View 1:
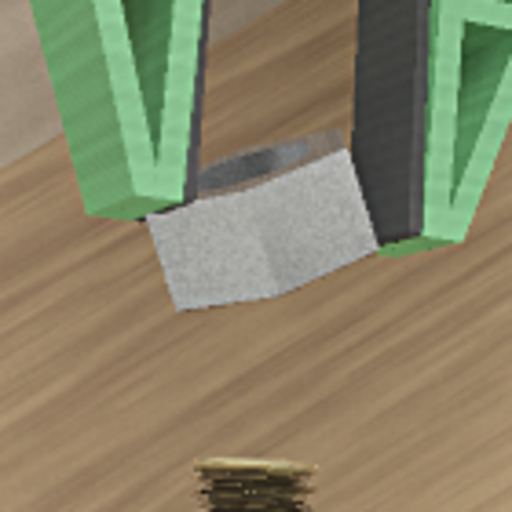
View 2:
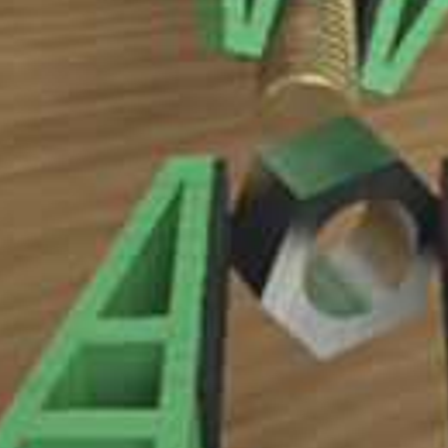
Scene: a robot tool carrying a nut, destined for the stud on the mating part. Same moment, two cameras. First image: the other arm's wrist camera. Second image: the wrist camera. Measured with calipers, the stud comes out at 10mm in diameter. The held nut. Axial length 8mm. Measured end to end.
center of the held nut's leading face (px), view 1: x=277, y=269
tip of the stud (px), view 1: x=255, y=462
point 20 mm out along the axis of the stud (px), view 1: x=267, y=213
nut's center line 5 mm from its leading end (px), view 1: x=258, y=209
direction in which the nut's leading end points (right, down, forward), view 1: [0.30, 0.94, 0.14]
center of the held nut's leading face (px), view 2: x=312, y=207
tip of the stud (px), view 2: x=306, y=115
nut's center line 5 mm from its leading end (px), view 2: x=340, y=237
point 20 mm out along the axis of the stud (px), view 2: x=305, y=285
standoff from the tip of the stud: 14.8 mm
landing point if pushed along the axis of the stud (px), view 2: x=313, y=86
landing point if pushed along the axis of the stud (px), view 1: x=268, y=459

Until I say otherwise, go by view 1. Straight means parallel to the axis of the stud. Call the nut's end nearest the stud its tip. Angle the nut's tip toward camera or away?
toward

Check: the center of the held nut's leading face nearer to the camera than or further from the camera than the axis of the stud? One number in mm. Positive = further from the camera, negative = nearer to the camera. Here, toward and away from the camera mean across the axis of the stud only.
-3.7

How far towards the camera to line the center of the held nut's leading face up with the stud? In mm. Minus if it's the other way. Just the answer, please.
-3.7

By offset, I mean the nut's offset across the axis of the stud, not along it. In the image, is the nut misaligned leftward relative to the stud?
No

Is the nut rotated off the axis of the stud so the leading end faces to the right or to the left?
right

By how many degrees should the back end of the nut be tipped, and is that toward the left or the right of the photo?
20°, toward the right.

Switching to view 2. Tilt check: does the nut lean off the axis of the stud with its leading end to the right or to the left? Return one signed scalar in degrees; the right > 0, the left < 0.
-28

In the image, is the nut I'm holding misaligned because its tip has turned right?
No
